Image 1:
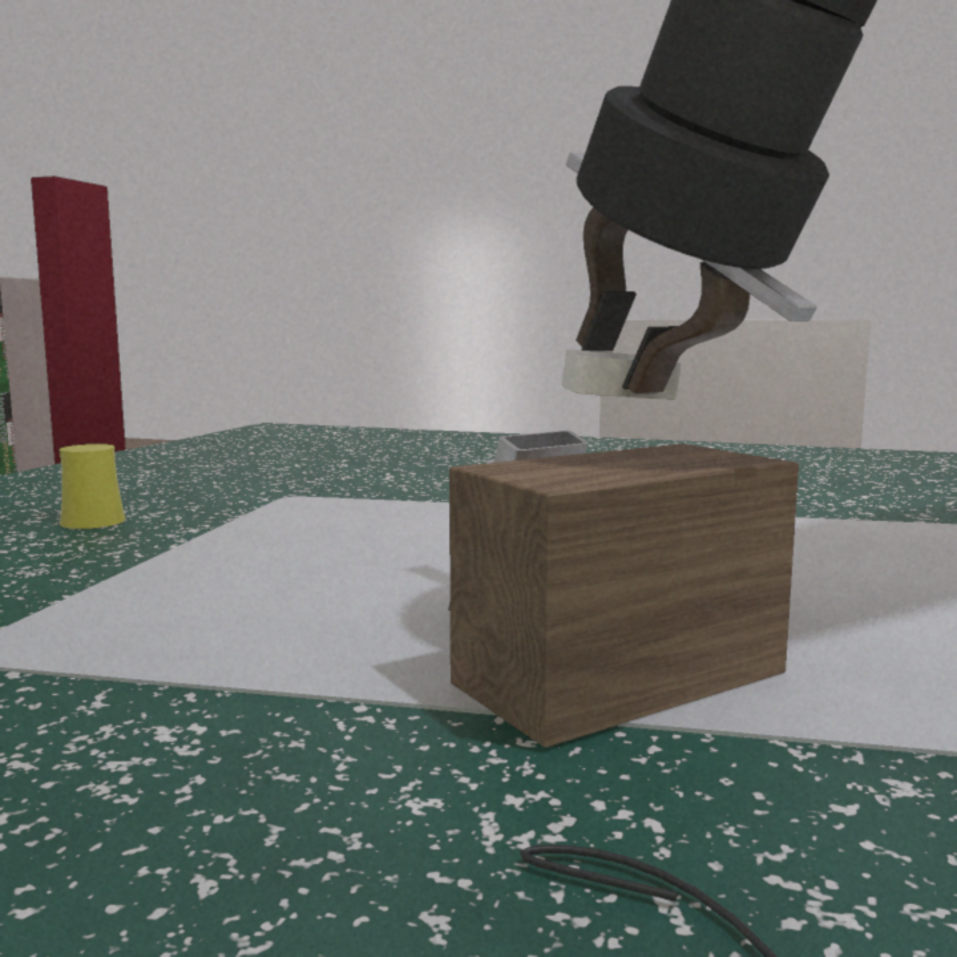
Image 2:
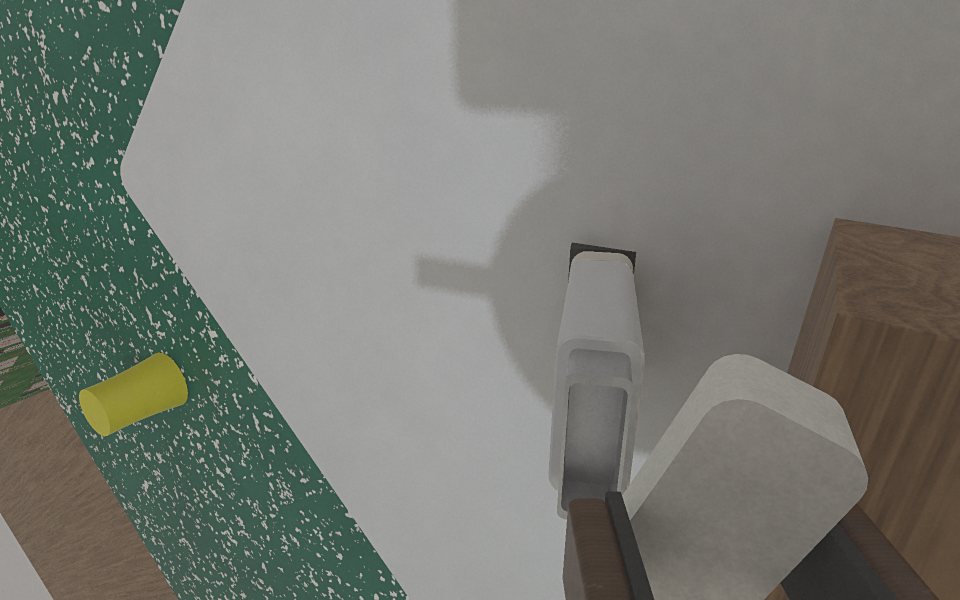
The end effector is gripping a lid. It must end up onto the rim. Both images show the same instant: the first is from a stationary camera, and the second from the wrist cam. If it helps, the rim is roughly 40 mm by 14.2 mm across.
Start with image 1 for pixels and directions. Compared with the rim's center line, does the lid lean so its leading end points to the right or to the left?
right
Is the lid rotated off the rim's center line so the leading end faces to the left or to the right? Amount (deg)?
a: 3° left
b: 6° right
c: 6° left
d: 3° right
b
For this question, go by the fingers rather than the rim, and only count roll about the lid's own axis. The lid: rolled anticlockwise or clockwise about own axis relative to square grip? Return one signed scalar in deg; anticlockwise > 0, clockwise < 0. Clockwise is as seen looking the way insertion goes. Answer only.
-22
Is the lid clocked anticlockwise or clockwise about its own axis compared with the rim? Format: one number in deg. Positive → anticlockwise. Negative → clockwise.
-21
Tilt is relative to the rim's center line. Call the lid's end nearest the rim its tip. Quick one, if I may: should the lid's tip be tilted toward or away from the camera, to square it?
Away
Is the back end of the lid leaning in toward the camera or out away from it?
away
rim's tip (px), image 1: (544, 440)
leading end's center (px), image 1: (618, 392)
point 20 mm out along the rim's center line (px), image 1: (554, 396)
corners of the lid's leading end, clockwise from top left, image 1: (558, 384), (659, 391), (680, 400), (574, 393)
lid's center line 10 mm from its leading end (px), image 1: (622, 368)
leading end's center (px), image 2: (708, 483)
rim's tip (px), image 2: (592, 453)
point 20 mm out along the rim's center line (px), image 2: (590, 516)
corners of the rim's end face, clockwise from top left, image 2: (566, 372), (633, 378), (616, 527), (556, 518)
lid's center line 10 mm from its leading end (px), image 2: (706, 523)
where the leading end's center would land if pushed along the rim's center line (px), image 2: (686, 394)
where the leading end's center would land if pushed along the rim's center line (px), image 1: (602, 454)
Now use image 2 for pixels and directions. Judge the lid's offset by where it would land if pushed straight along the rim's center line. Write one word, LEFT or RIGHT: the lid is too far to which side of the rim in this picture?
RIGHT
